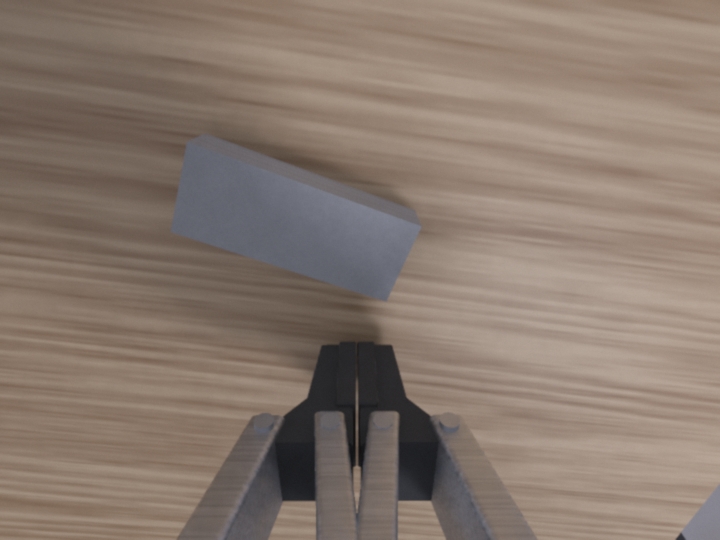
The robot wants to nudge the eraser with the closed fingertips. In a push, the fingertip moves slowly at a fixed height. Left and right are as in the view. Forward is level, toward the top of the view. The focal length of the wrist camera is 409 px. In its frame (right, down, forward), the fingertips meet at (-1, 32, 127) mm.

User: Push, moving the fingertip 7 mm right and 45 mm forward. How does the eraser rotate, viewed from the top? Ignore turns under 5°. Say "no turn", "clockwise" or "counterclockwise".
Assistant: counterclockwise
